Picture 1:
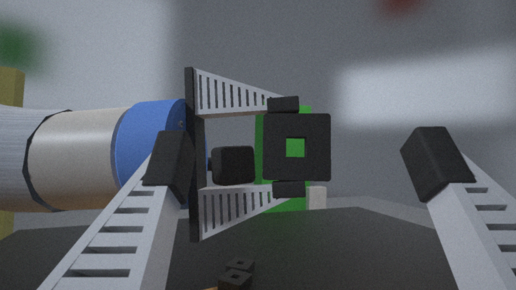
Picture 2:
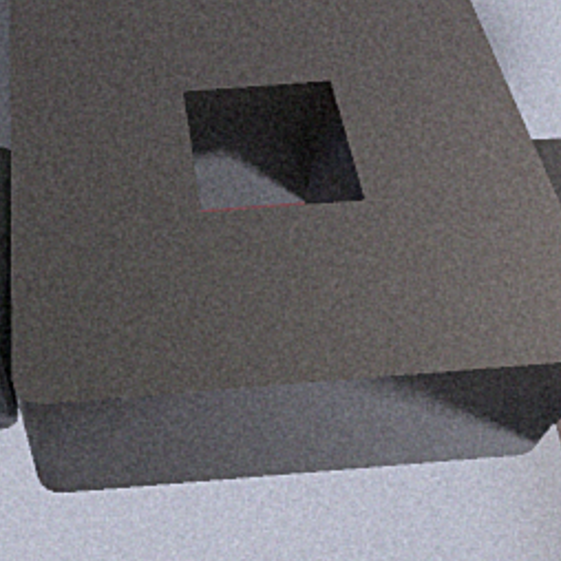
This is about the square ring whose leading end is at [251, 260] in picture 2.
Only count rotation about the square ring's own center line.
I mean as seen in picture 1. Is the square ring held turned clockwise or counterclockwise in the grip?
clockwise
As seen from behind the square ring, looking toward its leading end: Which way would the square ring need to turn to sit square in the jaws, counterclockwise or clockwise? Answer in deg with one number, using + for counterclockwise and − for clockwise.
-4
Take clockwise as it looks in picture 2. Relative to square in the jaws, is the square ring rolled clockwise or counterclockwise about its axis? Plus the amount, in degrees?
4° counterclockwise
